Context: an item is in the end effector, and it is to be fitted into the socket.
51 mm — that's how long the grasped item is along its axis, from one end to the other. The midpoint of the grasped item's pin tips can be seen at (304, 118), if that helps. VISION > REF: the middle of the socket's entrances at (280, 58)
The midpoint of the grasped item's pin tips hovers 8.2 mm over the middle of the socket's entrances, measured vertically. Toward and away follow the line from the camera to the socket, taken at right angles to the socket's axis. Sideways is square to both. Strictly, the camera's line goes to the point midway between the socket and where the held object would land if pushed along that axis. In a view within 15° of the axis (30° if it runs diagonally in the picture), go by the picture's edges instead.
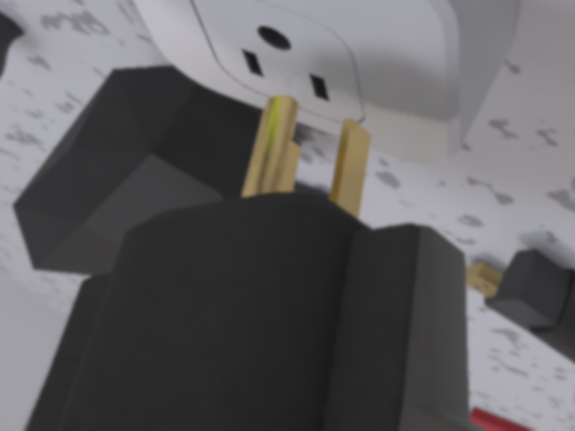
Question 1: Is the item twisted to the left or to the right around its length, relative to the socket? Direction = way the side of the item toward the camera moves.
Left
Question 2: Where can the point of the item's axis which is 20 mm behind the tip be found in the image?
(277, 246)
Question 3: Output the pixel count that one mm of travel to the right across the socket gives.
6.2
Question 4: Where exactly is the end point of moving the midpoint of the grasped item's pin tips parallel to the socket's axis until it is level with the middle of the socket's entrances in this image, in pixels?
(333, 77)
